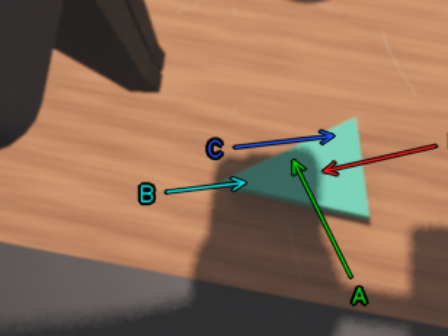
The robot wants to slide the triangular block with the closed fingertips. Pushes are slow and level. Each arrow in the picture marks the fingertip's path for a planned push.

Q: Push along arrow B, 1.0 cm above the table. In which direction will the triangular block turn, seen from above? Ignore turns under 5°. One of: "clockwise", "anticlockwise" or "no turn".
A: no turn
